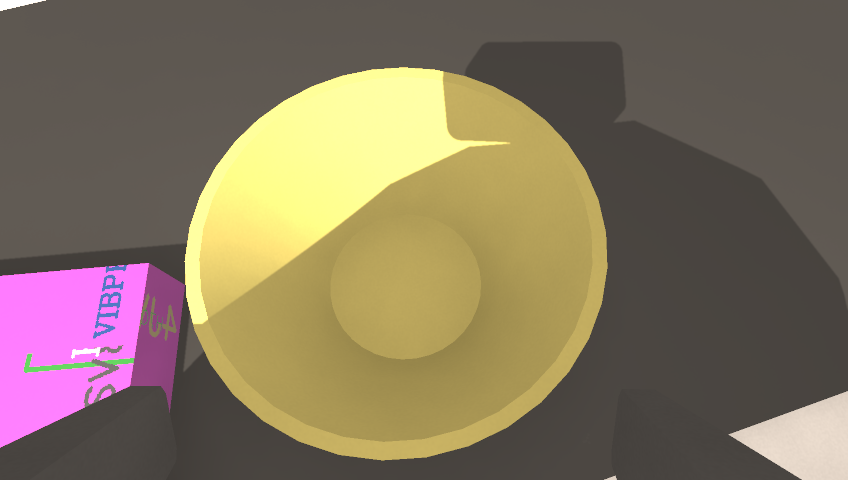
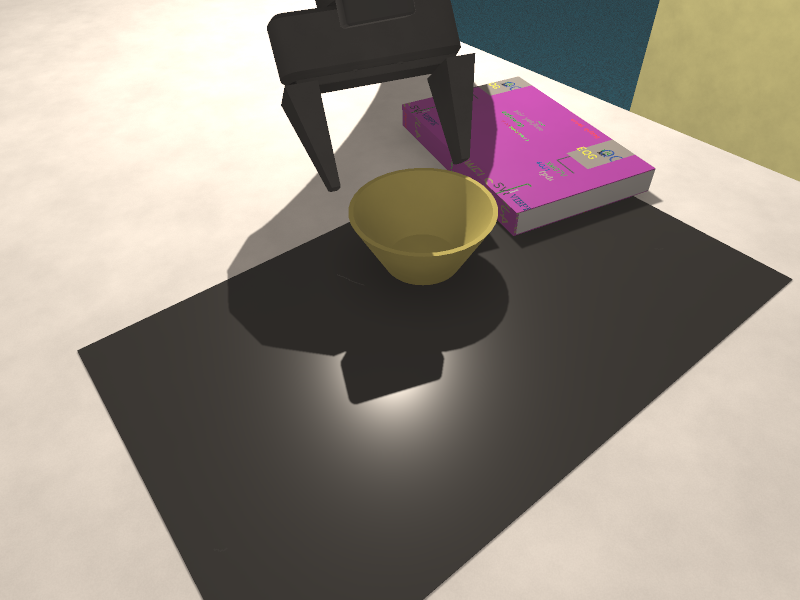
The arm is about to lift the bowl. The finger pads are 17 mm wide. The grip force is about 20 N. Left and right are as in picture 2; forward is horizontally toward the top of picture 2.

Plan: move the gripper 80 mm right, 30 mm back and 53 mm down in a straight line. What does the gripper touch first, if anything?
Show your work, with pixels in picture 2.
Path of the gripper's tip: [399, 175] to [504, 254]
Height above the table: 46 mm to -7 mm
After 12 mm, a finger hits the bowl at [354, 196].
Answer: The bowl
